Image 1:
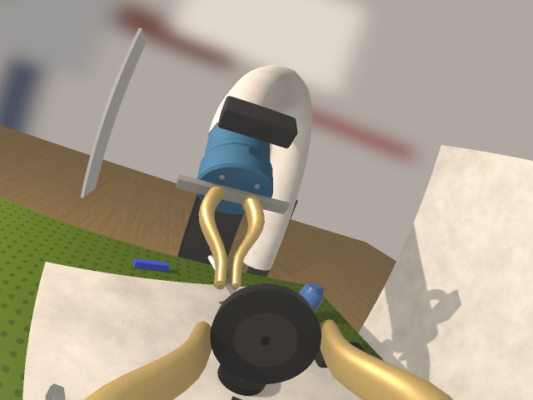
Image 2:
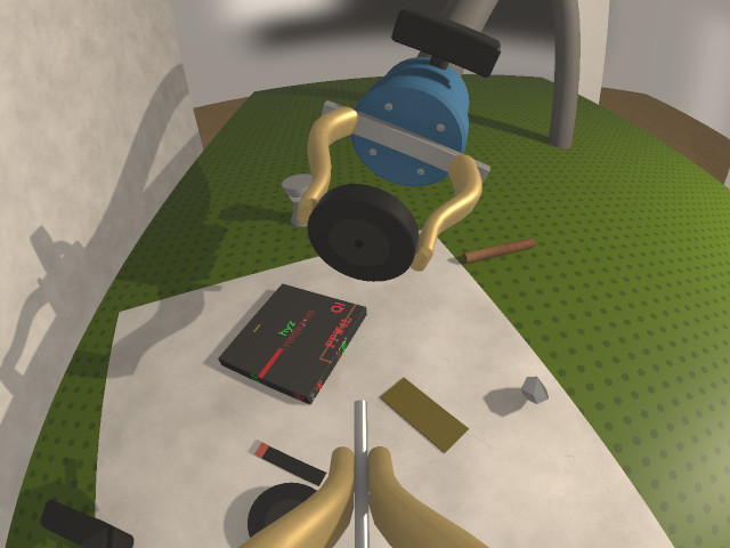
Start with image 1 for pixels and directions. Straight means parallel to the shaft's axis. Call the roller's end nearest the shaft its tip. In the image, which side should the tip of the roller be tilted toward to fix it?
Left
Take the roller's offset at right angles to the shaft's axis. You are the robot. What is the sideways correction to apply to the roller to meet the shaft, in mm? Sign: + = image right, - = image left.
-1.0 mm
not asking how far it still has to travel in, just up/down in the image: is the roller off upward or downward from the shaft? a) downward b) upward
b
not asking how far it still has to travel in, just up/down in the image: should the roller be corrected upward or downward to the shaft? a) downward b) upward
a
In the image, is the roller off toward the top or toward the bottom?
Top
